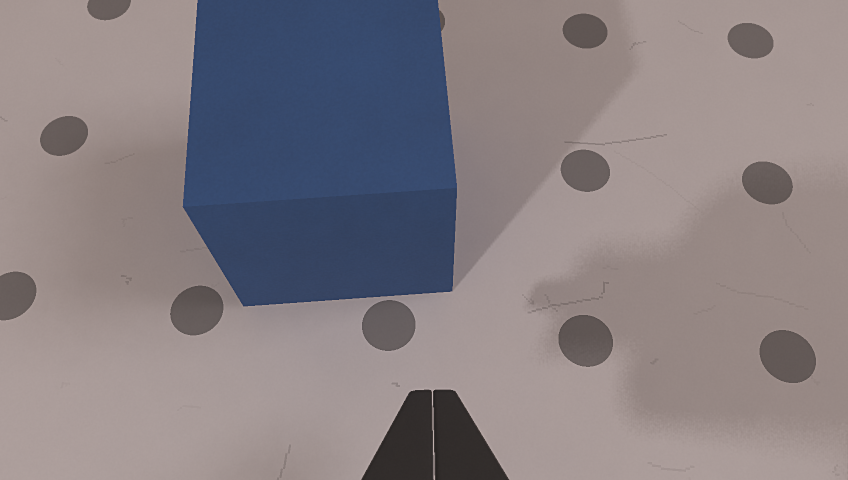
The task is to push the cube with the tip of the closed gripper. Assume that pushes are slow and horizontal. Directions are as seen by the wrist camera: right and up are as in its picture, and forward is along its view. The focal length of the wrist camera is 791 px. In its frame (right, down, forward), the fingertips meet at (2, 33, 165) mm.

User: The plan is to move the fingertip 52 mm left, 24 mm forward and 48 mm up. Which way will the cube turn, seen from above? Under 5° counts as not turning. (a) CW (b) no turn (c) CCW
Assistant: a
